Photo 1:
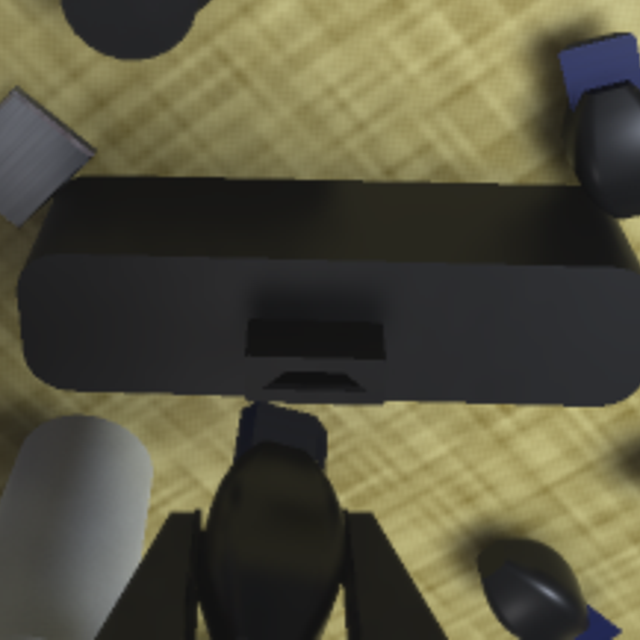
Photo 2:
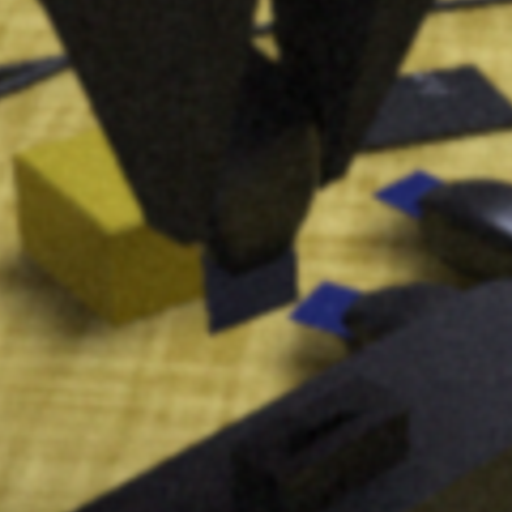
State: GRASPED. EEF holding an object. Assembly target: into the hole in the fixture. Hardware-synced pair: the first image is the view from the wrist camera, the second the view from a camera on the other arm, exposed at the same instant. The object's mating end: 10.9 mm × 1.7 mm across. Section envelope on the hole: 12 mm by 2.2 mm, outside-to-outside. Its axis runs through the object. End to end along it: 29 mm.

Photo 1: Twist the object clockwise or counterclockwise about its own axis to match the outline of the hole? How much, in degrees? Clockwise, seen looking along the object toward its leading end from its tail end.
Counterclockwise, 12.7°
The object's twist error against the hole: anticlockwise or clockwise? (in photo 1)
The twist error is clockwise.
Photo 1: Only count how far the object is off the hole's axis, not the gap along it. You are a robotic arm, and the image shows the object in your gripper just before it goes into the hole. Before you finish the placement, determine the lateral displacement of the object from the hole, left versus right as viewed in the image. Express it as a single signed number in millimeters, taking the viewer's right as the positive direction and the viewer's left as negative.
-3.7 mm
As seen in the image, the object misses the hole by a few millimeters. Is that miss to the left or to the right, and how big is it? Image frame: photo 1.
To the left, 3.7 mm
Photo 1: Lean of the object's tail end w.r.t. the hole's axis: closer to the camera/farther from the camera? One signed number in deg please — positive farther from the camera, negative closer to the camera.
-1.1
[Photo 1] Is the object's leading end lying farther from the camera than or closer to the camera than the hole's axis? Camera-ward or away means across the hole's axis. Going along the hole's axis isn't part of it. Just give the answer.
Closer
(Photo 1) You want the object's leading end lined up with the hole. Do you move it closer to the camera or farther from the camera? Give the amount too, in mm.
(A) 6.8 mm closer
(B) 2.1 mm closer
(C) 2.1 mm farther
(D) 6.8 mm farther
D
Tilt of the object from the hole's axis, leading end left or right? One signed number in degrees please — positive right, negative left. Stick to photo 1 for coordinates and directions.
3.5
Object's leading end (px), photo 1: [286, 413]
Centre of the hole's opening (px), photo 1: [315, 381]
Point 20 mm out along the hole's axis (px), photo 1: [316, 515]
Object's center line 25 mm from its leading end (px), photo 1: [264, 619]
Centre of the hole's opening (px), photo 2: [322, 426]
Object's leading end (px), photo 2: [250, 316]
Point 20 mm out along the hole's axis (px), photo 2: [325, 260]
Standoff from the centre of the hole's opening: 12.0 mm
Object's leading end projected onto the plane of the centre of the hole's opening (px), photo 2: [251, 413]
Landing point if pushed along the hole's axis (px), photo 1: [288, 340]
